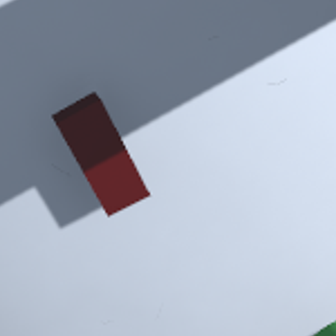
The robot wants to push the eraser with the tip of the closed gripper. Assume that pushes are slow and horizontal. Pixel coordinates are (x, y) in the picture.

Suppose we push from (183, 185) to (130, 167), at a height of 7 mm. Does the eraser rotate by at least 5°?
Yes.
